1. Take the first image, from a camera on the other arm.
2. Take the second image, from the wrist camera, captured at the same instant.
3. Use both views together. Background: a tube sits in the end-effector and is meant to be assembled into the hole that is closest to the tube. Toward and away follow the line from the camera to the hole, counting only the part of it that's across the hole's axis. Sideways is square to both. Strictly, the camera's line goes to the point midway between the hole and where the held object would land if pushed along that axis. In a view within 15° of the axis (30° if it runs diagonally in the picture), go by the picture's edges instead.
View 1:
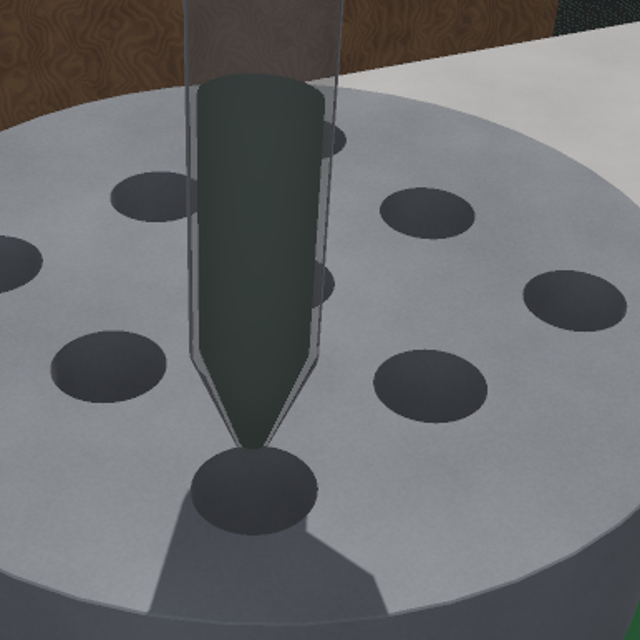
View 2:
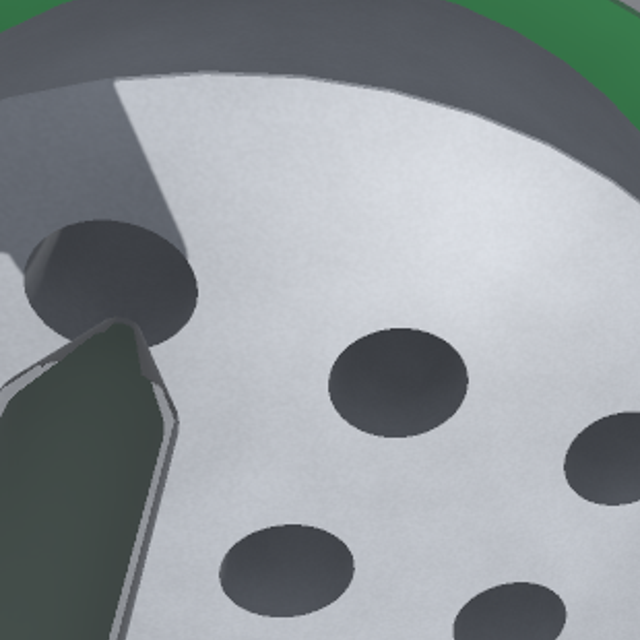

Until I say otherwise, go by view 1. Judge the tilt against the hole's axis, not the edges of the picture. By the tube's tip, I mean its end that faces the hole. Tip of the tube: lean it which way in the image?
Right

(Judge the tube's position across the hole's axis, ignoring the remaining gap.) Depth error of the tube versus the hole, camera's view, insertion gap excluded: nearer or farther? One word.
farther

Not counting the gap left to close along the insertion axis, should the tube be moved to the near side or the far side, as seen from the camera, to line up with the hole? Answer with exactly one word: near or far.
near

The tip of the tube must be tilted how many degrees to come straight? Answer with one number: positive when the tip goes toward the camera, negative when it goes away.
-6°

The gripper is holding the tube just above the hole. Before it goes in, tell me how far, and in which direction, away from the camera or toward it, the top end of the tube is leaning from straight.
6 degrees, away from the camera
